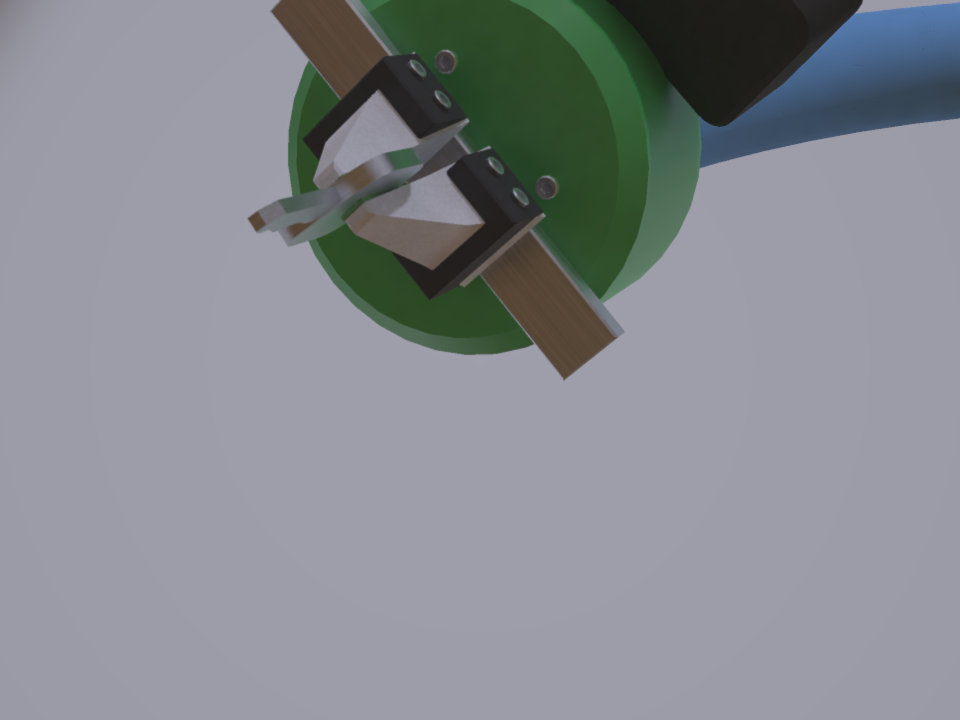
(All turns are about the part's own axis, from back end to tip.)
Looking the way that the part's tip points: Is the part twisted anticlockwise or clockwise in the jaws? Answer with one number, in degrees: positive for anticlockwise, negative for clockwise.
7

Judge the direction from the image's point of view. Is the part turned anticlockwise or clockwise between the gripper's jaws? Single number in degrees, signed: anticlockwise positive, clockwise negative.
-7
